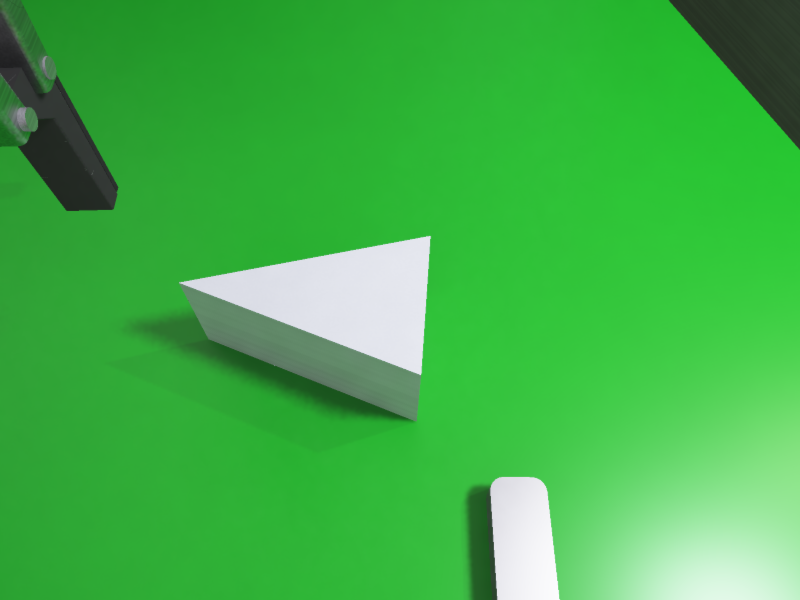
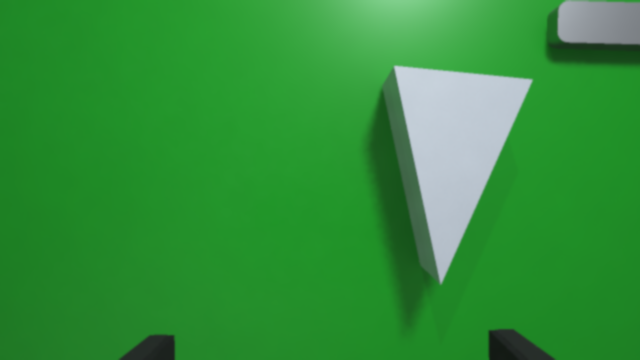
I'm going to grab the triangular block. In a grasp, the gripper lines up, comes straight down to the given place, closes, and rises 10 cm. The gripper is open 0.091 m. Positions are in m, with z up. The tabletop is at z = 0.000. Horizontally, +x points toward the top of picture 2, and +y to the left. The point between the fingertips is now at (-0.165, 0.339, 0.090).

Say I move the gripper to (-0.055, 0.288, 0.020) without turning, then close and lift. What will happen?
The fingers miss it, and close on air.

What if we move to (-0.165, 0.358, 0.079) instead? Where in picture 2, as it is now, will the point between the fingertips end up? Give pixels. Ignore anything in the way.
(271, 339)

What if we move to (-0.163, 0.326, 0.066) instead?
(368, 320)
